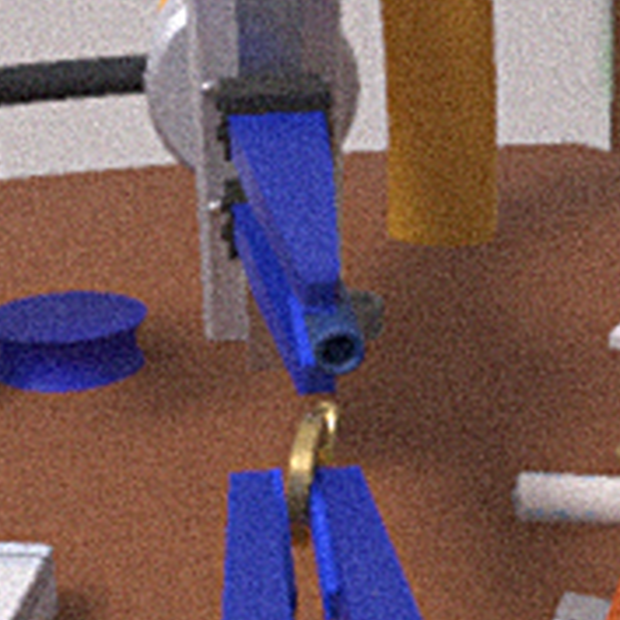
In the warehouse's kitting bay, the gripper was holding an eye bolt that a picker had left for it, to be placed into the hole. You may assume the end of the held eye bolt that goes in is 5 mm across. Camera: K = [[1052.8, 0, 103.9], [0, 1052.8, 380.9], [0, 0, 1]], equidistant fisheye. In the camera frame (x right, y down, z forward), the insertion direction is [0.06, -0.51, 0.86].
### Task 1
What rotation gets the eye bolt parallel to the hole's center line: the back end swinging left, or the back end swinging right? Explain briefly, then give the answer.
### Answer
Tip at [328, 415]
20 mm back along its center line: [305, 492]
If it were straight, that would be at [344, 487]
The difference has a component of 39.3 px left
At about 6.69 px/mm, that's 39.3 / 6.69 = 5.9 mm
Its back end leans asin(5.9 / 20) = 17° that way, so its tip points right
Answer: right

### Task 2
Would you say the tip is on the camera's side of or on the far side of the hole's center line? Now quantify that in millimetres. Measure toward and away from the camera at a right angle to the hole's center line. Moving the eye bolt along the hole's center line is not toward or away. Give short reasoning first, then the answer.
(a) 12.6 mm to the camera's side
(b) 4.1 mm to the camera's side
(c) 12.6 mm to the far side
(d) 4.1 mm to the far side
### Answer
Tip at [328, 415], hole at [339, 353]
Gap along the axis ≈ 11.8 mm
Pushed straight in, it lands at [320, 378]
Its miss has a component of 20.2 px away from the camera
Scale that way ≈ 4.98 px/mm
Offset = 20.2 / 4.98 = 4.1 mm
Answer: d

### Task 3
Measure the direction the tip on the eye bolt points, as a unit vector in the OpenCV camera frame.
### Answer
[0.34, -0.55, 0.77]

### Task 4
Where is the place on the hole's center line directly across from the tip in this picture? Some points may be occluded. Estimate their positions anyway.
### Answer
[349, 388]
